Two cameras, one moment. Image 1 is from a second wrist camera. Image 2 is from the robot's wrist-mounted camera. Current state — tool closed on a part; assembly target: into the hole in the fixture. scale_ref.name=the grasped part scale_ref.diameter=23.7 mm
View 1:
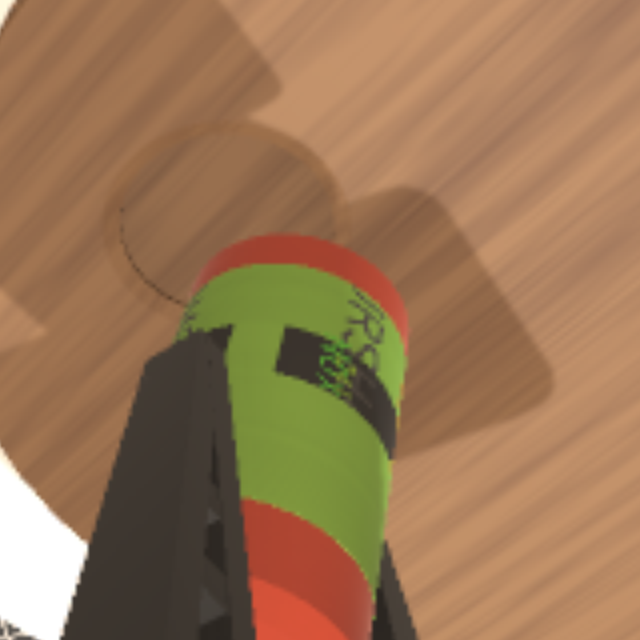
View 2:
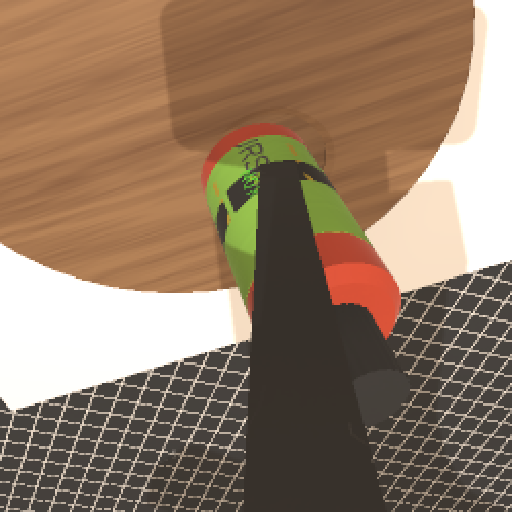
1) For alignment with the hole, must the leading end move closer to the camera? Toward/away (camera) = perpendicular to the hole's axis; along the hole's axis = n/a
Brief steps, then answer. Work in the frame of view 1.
View 1: leading end at (300, 309), hole at (226, 231)
View 2: leading end at (253, 166), hole at (273, 161)
Let g be the gap along the axis, d the offset away from view 1's camera, and s the offset to the right in view 1
s ≈ 8.4 mm
In view 1 it looks 7.9 mm out along the axis: 0.54 g + 0.84 d - 0.04 s = 7.9
In view 2 it looks 0.2 mm out along the axis: 0.57 g - 0.62 d - 0.54 s = 0.2
Solving: g = 11.2 mm, d = 2.6 mm
Final answer: Yes
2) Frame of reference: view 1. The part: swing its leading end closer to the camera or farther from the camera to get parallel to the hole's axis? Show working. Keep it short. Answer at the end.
If it were straight, the part would be seen about 36° from end-on
It's seen about 42° from end-on
Its rear end leans 42 - 36 = 6° farther from the camera, so its leading end points closer to the camera
Final answer: Farther
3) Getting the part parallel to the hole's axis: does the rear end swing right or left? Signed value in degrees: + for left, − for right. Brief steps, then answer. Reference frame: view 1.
Leading end at (300, 309)
30 mm back along its center line: (248, 528)
If it were straight, that would be at (307, 511)
The difference has a component of 57.9 px left
At about 11.31 px/mm, that's 57.9 / 11.31 = 5.1 mm
Its rear end leans asin(5.1 / 30) = 10° that way, so its leading end points right
Final answer: -10
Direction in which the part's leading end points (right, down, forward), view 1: [0.23, -0.56, 0.79]
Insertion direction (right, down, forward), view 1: [0.07, -0.49, 0.87]
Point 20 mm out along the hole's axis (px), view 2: (285, 216)
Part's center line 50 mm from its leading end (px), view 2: (349, 355)
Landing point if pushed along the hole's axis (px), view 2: (248, 138)
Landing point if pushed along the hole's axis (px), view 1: (298, 252)
